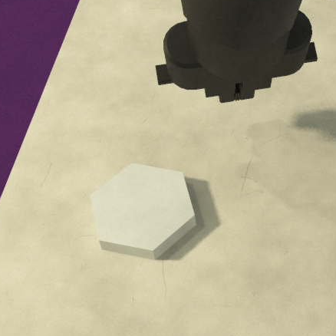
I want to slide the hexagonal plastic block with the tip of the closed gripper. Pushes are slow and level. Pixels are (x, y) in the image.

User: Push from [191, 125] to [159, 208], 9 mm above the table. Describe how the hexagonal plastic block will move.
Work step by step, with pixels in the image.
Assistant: In the image, it goes mostly down.
The center of mass is at [143, 209].
The push's line passes right of the center of mass.
Pushing down, right of the center of mass, turns it clockwise.
Answer: It slides, and turns clockwise by about 15° (seen from above).
